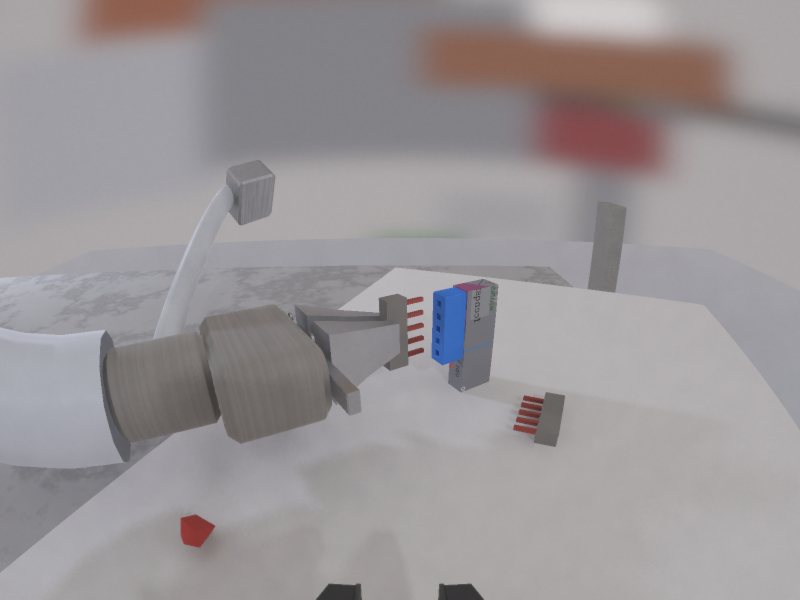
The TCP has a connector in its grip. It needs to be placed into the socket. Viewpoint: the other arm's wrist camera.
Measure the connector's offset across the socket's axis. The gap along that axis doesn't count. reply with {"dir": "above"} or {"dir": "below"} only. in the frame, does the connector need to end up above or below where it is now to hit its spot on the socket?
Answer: {"dir": "below"}
